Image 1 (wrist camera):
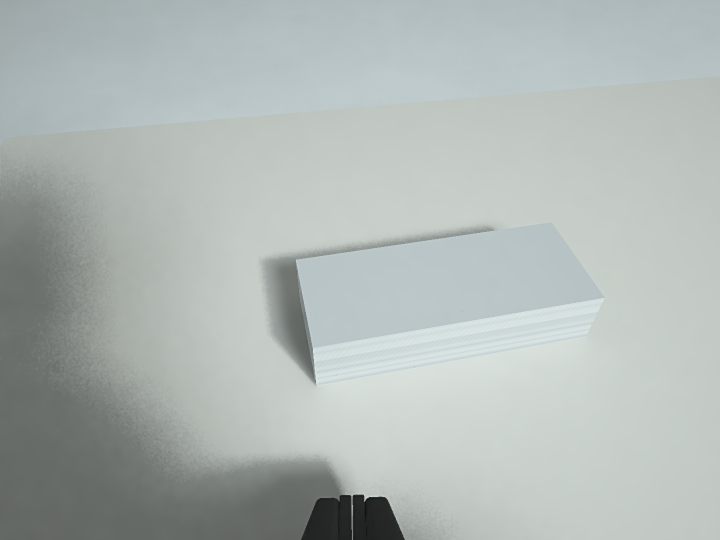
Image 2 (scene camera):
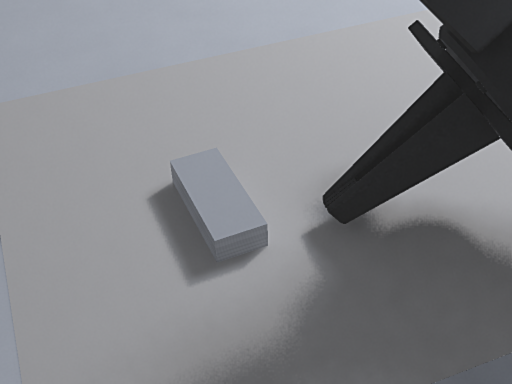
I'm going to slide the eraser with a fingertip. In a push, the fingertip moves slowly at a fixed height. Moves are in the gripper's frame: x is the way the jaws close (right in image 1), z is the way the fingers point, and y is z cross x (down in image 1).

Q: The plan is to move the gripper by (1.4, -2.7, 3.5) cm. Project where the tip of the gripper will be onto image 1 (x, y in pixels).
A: (418, 309)

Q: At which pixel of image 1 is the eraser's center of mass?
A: (441, 298)

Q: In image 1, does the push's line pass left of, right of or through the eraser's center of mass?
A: Left of it

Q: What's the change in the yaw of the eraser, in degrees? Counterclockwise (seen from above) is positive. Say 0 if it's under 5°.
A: -16

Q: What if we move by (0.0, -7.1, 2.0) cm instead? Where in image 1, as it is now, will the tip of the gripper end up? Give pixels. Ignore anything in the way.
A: (346, 79)

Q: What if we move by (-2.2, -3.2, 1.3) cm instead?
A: (218, 309)
